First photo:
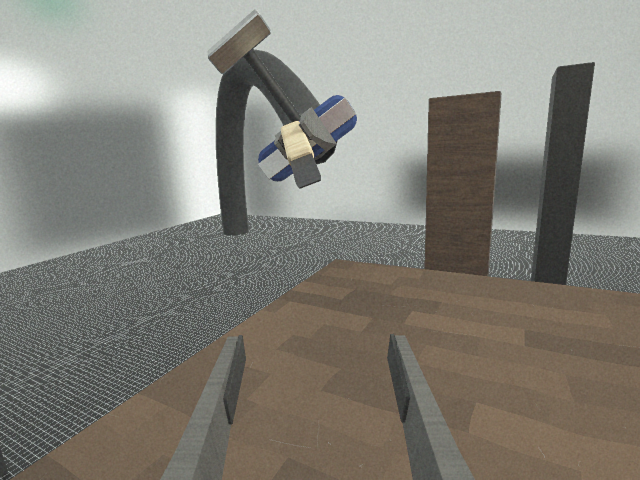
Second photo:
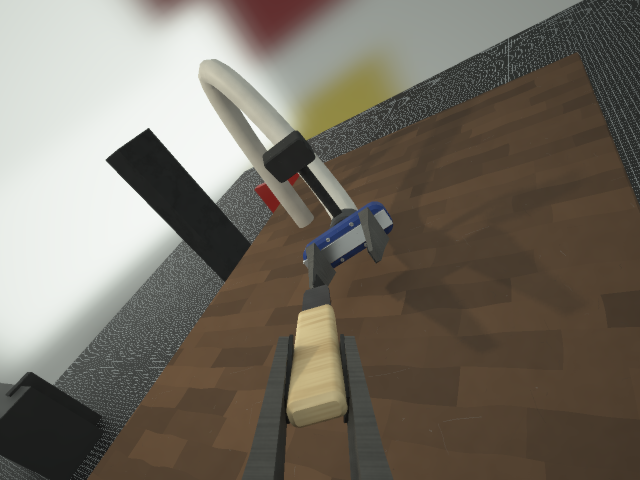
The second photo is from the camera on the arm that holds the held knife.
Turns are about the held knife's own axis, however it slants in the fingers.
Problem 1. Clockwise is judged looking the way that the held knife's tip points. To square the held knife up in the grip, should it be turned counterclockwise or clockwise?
clockwise
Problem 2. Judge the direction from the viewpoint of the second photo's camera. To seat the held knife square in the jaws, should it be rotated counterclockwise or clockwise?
clockwise
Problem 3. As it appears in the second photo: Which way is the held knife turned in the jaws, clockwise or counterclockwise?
counterclockwise
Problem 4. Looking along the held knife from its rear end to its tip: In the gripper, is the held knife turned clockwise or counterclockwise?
counterclockwise
